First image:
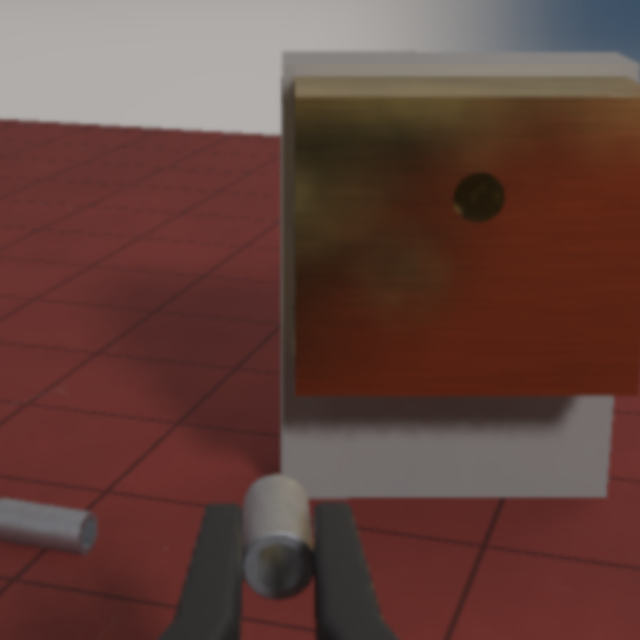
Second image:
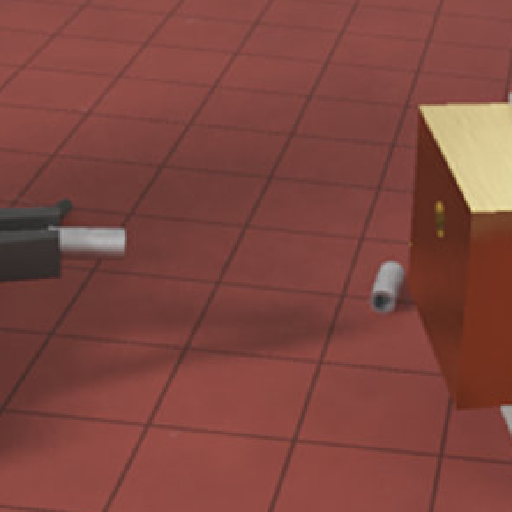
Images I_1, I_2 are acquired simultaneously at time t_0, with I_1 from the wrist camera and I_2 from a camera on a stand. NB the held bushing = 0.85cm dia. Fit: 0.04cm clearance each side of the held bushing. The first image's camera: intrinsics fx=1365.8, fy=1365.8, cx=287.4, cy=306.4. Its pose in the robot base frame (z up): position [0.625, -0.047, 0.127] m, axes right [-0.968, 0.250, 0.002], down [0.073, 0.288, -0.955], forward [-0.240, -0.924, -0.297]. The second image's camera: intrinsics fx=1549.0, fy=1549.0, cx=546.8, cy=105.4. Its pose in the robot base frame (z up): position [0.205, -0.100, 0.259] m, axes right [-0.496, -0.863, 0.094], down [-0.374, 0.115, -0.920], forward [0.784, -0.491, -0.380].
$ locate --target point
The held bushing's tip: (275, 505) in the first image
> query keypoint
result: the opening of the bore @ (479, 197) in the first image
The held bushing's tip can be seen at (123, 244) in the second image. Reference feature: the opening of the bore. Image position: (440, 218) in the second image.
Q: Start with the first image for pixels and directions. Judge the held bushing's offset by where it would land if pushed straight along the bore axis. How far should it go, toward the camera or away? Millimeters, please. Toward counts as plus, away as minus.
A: +13 mm

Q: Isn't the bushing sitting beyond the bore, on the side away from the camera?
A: Yes

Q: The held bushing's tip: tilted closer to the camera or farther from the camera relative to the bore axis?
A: Farther

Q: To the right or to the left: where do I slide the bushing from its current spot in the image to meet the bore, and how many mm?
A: To the right, 42 mm

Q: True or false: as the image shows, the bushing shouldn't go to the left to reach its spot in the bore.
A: True

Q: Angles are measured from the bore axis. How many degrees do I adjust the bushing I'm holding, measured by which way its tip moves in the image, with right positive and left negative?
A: 2.3°
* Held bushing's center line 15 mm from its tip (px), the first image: (277, 550)
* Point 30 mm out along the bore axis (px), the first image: (505, 238)
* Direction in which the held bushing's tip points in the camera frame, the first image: [-0.02, -0.21, 0.98]
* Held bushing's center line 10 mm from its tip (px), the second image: (85, 243)
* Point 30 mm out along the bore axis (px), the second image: (327, 223)
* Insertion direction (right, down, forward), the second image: [0.96, -0.02, 0.29]
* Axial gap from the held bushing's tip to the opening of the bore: 80 mm
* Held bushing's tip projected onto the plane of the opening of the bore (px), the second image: (408, 231)
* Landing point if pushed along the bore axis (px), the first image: (276, 318)
